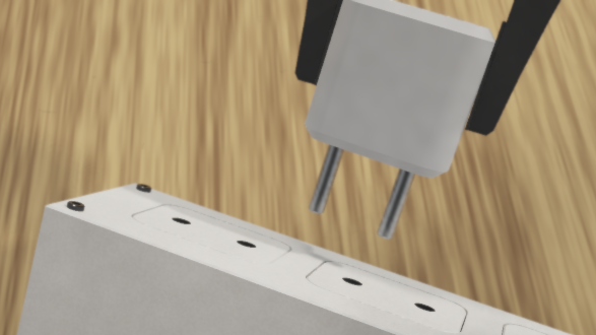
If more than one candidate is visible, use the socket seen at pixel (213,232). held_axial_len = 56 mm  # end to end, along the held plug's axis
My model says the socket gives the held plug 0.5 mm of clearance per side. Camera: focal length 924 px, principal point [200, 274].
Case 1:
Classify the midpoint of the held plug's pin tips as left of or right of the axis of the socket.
right
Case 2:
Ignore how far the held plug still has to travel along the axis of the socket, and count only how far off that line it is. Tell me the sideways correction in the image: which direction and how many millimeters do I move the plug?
Left, 33.5 mm
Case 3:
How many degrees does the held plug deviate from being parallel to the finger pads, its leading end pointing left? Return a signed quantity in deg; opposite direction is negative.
1
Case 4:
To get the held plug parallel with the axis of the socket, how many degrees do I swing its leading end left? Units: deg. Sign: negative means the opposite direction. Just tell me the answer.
-1
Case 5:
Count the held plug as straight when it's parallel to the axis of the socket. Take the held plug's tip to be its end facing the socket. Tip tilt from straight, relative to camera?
3° away from the camera.
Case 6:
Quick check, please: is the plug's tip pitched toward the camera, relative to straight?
No
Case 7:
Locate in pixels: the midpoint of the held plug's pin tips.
[349, 223]
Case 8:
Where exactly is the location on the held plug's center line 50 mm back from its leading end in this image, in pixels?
[414, 33]
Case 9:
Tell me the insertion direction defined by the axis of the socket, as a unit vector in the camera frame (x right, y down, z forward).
[-0.25, 0.92, 0.29]
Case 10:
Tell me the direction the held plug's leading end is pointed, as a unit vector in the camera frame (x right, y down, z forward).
[-0.26, 0.91, 0.33]
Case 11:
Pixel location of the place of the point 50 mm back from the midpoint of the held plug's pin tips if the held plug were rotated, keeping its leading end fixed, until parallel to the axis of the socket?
[411, 31]
